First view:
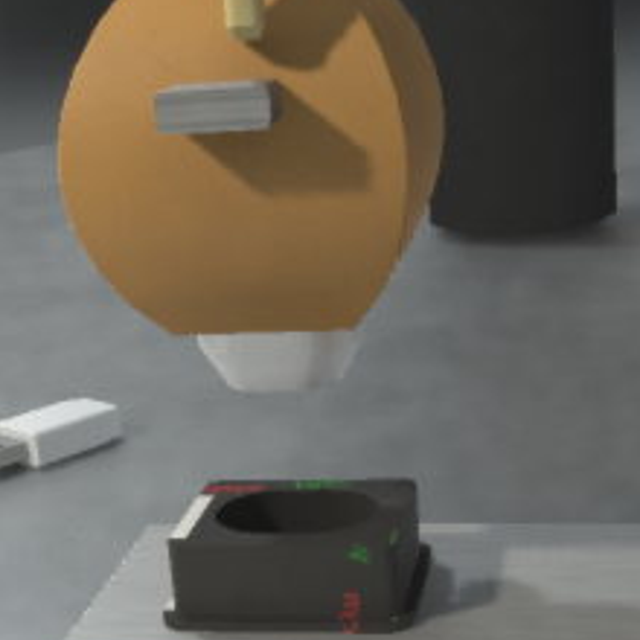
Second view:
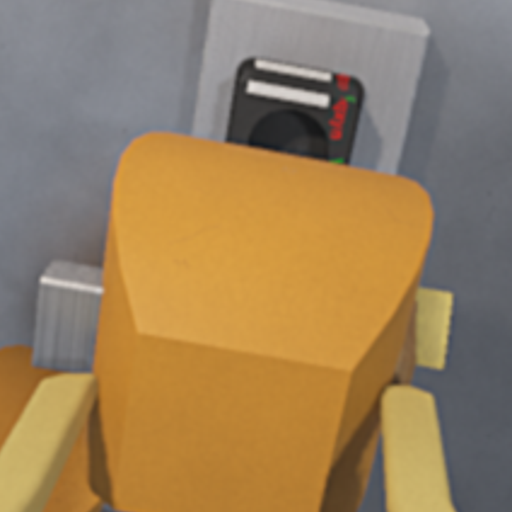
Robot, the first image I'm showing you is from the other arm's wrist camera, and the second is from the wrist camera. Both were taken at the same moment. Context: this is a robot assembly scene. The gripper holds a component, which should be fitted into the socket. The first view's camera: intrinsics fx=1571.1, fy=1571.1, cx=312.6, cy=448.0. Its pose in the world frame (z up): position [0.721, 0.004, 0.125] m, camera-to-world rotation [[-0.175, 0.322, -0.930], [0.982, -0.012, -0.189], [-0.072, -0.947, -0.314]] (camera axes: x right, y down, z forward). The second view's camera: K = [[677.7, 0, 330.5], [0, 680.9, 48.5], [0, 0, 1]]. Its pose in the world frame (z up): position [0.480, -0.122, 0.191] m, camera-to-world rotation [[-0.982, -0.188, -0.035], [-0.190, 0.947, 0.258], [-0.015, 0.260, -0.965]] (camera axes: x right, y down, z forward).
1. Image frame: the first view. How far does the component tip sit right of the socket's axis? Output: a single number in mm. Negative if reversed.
-0.1
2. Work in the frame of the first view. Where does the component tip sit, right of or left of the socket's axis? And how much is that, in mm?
0.1 mm left
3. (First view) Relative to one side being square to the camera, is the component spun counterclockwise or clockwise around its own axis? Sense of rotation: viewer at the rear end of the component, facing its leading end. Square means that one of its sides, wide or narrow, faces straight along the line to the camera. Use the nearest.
clockwise
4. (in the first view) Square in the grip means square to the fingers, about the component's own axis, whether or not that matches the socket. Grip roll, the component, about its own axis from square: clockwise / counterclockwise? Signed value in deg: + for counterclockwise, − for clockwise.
-9
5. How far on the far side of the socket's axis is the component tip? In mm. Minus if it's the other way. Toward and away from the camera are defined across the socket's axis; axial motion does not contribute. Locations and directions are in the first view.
-0.2
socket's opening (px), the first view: (296, 510)
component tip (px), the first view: (285, 379)
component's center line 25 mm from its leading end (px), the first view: (272, 227)
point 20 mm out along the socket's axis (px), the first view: (287, 397)
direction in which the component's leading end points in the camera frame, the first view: [0.08, 0.94, 0.32]
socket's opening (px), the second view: (286, 159)
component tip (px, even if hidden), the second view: (277, 203)
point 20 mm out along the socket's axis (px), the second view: (279, 196)
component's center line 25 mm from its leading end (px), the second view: (263, 267)
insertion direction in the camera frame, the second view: [0.02, -0.26, 0.97]
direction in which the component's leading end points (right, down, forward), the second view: [0.02, -0.26, 0.97]
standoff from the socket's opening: 23.1 mm
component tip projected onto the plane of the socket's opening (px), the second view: (285, 159)
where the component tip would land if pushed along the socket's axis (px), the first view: (296, 511)
